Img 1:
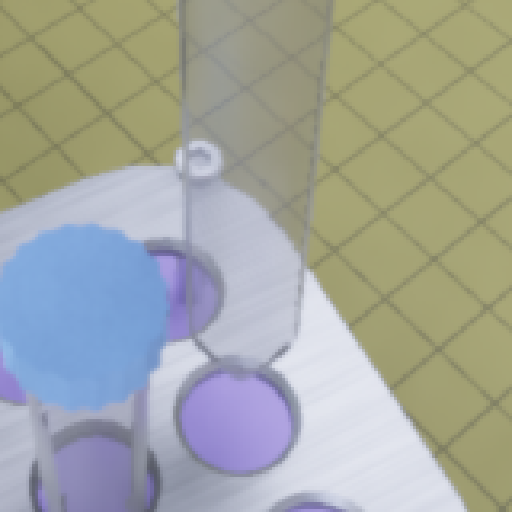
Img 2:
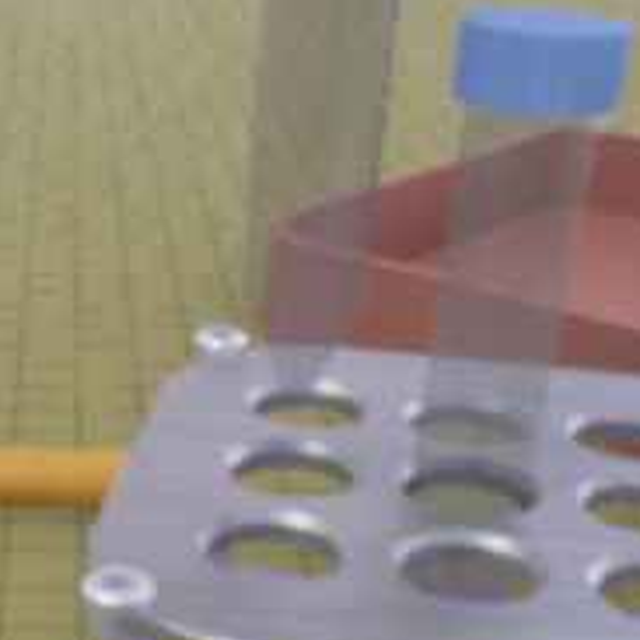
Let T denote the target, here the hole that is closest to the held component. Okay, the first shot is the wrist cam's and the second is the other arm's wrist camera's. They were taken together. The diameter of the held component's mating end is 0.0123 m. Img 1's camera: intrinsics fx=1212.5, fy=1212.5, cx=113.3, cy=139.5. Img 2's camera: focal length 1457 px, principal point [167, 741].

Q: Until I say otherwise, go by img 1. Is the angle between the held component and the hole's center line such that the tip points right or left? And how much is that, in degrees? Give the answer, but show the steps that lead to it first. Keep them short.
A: Tip at [241, 369]
50 mm back along its center line: [252, 73]
If it were straight, that would be at [284, 110]
The difference has a component of 37.9 px left
At about 12.06 px/mm, that's 37.9 / 12.06 = 3.1 mm
Its rear end leans asin(3.1 / 50) = 4° that way, so its tip points right
Answer: 4° right
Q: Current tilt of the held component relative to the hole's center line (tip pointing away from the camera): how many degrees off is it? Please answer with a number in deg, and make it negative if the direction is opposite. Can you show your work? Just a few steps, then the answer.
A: If it were straight, the held component would be seen about 25° from end-on
It's seen about 30° from end-on
Its rear end leans 30 - 25 = 5° farther from the camera, so its tip points closer to the camera
Answer: -5
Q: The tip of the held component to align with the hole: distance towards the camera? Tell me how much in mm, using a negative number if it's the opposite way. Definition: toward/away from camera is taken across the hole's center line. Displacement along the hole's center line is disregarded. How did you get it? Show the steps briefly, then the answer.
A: Img 1: tip at [241, 369], hole at [237, 414]
Img 2: tip at [294, 392], hole at [294, 467]
Let g be the gap along the axis, d the offset away from img 1's camera, and s the offset to the right in img 1
s ≈ -0.4 mm
In img 1 it looks 5.0 mm out along the axis: 0.39 g + 0.92 d = 5.0
In img 2 it looks 7.7 mm out along the axis: 0.92 g - 0.3 d + 0.27 s = 7.7
Solving: g = 9.0 mm, d = 1.6 mm
Answer: 1.6
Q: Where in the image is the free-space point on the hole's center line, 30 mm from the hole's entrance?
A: [257, 296]
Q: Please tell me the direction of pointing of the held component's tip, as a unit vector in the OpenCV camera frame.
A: [0.06, 0.65, 0.76]
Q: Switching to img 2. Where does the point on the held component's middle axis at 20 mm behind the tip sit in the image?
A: [311, 202]
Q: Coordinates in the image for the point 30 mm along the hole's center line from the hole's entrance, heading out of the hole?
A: [320, 183]
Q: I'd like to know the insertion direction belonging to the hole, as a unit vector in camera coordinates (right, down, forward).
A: [-0.04, 0.82, 0.57]
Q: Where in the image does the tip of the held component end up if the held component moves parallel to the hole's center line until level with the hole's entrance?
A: [287, 472]
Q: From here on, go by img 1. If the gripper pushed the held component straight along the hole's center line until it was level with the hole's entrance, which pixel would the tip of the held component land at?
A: [235, 401]
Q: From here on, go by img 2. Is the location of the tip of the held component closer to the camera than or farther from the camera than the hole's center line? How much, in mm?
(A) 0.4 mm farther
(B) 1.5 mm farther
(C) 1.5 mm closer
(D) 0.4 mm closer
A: C
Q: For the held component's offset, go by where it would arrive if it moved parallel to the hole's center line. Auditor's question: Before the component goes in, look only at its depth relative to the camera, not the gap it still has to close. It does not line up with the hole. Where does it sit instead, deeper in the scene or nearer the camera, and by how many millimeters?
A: Nearer the camera, 1.5 mm
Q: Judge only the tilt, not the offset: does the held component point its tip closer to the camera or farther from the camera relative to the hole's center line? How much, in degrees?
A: 5° farther
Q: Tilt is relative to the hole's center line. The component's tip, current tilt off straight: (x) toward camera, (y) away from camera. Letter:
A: y
